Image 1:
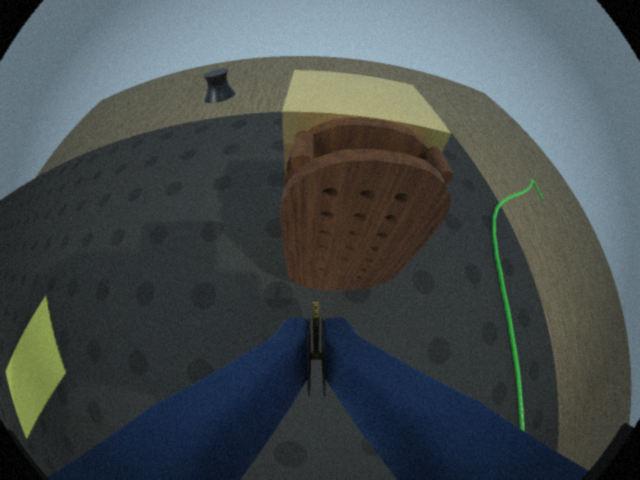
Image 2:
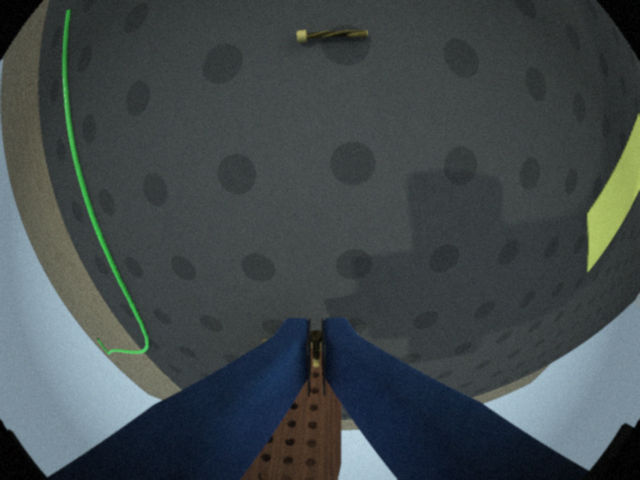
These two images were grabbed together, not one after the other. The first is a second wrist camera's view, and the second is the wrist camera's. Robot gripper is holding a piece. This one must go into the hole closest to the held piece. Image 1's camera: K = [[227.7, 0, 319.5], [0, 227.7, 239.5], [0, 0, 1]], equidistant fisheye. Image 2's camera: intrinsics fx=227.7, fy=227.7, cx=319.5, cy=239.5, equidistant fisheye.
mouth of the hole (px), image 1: (316, 277)
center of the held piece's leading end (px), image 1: (315, 302)
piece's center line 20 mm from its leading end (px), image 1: (316, 351)
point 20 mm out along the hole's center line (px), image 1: (316, 324)
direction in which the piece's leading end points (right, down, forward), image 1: [-0.01, -0.86, 0.51]
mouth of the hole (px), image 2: (315, 374)
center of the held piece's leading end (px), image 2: (316, 364)
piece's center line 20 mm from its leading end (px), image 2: (316, 339)
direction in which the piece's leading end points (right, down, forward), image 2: [-0.01, 0.87, 0.49]
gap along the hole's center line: 11.2 mm
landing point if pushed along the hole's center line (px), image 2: (316, 375)
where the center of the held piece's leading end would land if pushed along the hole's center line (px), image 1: (315, 277)
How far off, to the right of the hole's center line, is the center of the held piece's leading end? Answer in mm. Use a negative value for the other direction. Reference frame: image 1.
-0.4
